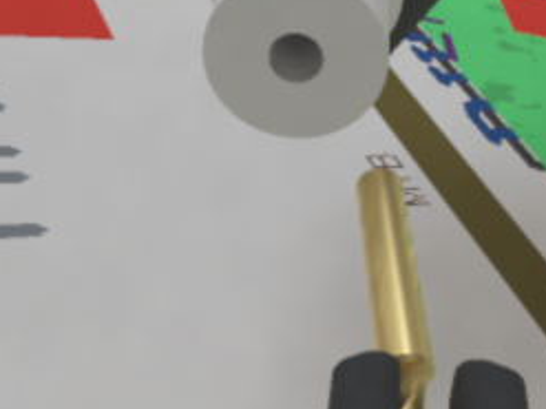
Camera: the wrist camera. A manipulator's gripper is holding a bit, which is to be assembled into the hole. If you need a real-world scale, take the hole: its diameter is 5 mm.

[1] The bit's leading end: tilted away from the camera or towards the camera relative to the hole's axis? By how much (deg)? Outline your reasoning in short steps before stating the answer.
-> If it were straight, the bit would be seen about 33° from end-on
It's seen about 38° from end-on
Its tail end leans 38 - 33 = 5° away from the camera, so its leading end points towards the camera
Answer: 5 degrees towards
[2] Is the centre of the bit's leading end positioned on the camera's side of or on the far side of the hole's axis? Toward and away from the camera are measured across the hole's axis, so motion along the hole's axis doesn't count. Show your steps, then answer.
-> Leading end at (378, 183), hole at (295, 58)
Gap along the axis ≈ 2.5 mm
Pushed straight in, it lands at (379, 169)
Its miss has a component of 104.2 px away from the camera
Scale that way ≈ 9.46 px/mm
Offset = 104.2 / 9.46 = 11.0 mm
Answer: far side
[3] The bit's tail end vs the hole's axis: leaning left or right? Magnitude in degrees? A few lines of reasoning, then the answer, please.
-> Leading end at (378, 183)
20 mm back along its center line: (401, 337)
If it were straight, that would be at (377, 322)
The difference has a component of 25.9 px right
At about 12.64 px/mm, that's 25.9 / 12.64 = 2.0 mm
Its tail end leans asin(2.0 / 20) = 6° that way, so its leading end points left
Answer: 6 degrees right
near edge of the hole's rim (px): (297, 33)
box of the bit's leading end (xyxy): [360, 168, 397, 198]
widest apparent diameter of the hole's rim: 56 px
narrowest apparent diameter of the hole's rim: 49 px
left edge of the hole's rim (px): (268, 56)
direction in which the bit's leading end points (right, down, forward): [-0.12, -0.61, 0.78]
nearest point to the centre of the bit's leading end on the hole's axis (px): (293, 71)
